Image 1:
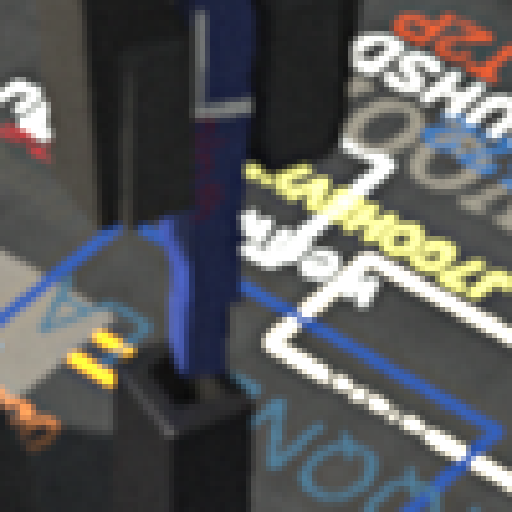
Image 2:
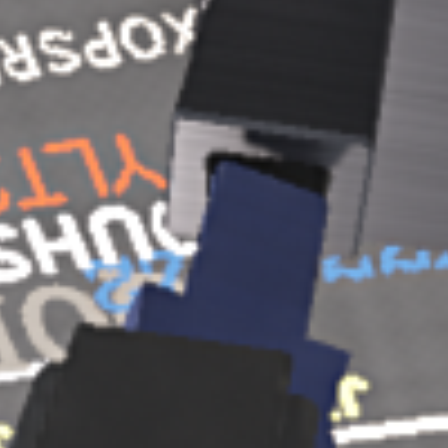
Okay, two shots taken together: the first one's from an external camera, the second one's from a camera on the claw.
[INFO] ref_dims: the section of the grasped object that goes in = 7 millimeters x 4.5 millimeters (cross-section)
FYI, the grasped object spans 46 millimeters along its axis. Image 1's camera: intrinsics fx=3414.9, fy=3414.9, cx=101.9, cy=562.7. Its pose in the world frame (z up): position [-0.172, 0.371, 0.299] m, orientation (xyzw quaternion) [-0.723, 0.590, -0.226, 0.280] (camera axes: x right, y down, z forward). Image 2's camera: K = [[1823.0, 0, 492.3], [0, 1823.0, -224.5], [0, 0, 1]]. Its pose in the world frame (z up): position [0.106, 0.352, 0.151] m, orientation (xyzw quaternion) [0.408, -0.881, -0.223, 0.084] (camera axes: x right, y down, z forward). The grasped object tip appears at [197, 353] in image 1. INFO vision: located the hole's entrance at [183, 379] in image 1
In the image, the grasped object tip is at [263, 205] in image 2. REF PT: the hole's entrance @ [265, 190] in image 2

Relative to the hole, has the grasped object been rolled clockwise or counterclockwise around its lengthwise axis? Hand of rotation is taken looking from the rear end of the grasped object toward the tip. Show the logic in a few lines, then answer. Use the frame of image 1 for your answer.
Across its tip, its midline runs from [175, 357] to [219, 349]
Matched to the hole, that would run from [177, 361] to [217, 345]
So it's rolled about 15° clockwise
So: clockwise
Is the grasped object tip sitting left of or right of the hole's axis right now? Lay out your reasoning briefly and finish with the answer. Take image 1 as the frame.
Tip at [197, 353], hole at [183, 379]
Gap along the axis ≈ 2.9 mm
Pushed straight in, it lands at [197, 375]
Its miss has a component of 13.5 px right
Scale that way ≈ 10.28 px/mm
Offset = 13.5 / 10.28 = 1.3 mm
So: right
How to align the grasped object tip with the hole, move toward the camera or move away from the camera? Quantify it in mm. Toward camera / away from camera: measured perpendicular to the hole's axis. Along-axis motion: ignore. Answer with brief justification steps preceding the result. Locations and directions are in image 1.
Image 1: tip at [197, 353], hole at [183, 379]
Image 2: tip at [263, 205], hole at [265, 190]
Let g be the gap along the axis, d the offset away from image 1's camera, and s the offset to the right in image 1
s ≈ 1.3 mm
In image 1 it looks 2.5 mm out along the axis: 0.71 g + 0.7 d = 2.5
In image 2 it looks 0.8 mm out along the axis: 0.66 g - 0.34 d - 0.67 s = 0.8
Solving: g = 2.9 mm, d = 0.7 mm
So: 0.7 mm toward
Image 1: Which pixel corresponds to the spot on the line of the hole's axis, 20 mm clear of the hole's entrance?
[186, 226]
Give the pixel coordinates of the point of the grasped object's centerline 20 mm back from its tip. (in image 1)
[202, 197]
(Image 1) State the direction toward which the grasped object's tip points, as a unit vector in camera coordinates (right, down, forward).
[0.00, 0.67, 0.74]
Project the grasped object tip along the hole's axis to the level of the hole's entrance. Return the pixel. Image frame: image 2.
[270, 172]
